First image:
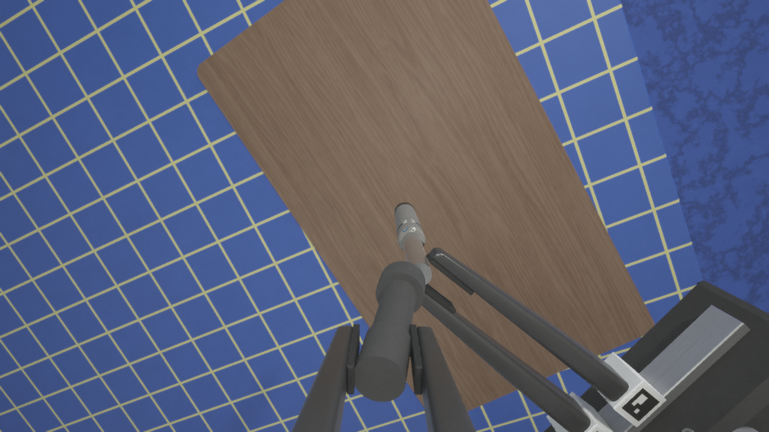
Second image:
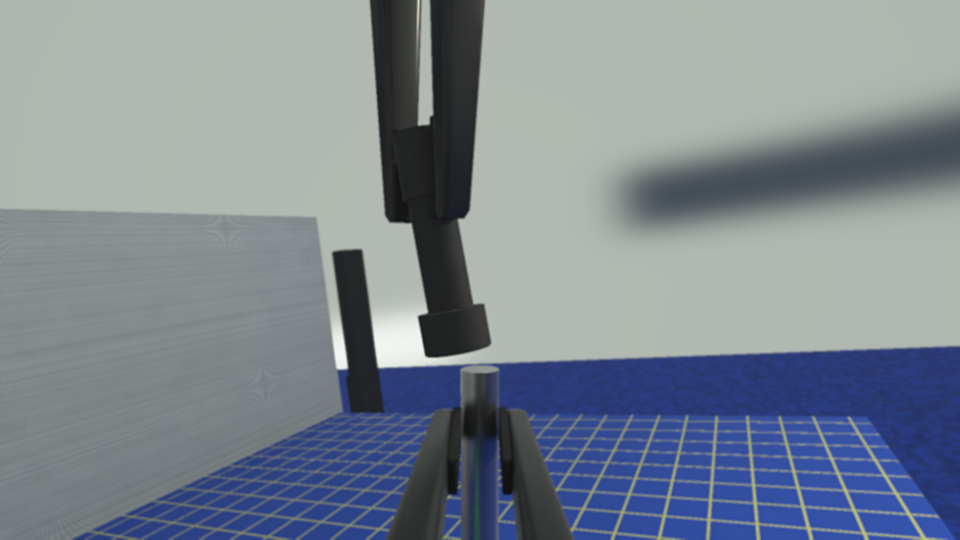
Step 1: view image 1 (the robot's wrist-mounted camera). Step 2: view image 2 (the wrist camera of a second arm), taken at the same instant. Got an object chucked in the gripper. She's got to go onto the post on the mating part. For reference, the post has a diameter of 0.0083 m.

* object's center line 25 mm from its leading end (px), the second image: (438,241)
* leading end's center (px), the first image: (402,281)
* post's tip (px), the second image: (480,369)
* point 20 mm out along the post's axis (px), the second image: (480,278)
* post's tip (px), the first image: (419,274)
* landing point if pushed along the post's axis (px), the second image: (458,365)
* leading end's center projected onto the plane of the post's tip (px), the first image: (402,278)
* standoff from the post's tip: 3 mm
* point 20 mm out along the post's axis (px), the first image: (425,296)
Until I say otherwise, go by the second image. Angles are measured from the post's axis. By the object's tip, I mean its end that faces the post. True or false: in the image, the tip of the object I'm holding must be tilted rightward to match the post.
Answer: False
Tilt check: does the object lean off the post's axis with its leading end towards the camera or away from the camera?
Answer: towards
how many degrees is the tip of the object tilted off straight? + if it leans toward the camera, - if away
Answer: +2.2°
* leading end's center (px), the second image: (458,350)
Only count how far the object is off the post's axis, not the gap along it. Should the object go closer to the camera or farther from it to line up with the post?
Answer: Closer
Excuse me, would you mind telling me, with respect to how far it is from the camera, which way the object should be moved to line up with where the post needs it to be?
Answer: Nearer the camera
